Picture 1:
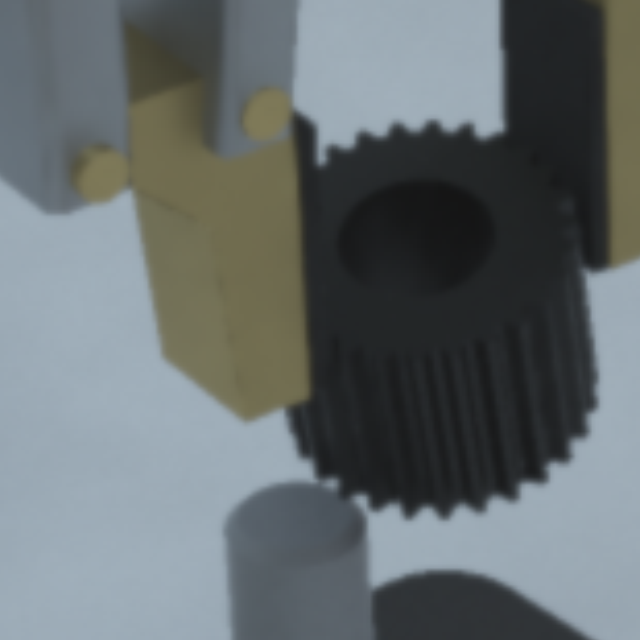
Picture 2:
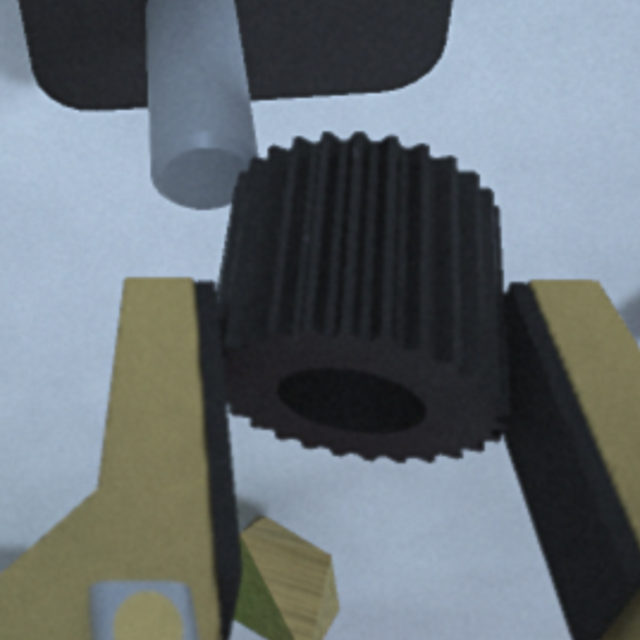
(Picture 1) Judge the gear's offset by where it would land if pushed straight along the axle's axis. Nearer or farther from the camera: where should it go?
nearer
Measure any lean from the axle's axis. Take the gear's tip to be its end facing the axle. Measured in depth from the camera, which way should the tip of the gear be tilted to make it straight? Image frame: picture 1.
Toward the camera
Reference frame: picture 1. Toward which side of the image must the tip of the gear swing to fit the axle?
Left
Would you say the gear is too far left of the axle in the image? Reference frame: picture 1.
No
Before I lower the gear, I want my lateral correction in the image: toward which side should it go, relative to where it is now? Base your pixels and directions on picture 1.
The left.
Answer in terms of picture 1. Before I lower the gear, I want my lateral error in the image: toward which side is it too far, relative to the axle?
The right.
